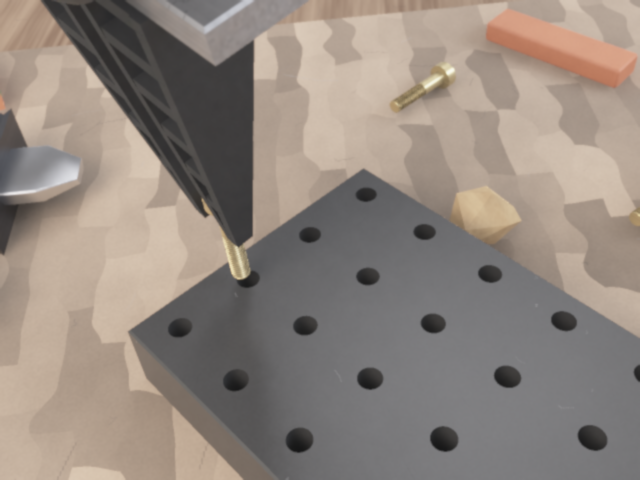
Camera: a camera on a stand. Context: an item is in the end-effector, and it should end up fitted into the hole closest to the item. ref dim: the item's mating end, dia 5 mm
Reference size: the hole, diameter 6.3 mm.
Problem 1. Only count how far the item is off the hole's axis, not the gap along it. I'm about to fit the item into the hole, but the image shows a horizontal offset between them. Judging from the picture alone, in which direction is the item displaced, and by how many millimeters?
Left, 1 mm.
